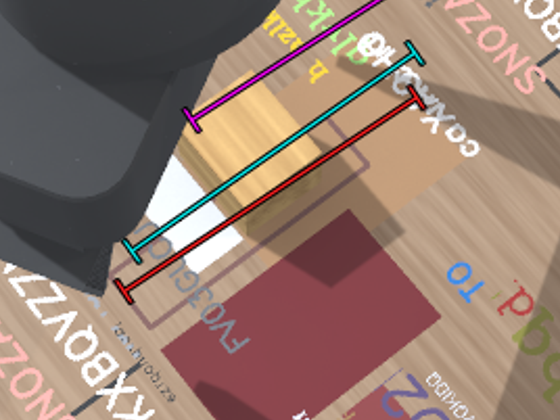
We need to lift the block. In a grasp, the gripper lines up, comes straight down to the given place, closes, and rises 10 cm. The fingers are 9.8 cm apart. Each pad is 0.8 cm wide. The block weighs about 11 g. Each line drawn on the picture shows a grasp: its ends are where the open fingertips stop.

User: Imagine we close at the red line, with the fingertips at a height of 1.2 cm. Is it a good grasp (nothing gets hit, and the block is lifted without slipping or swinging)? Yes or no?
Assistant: Yes
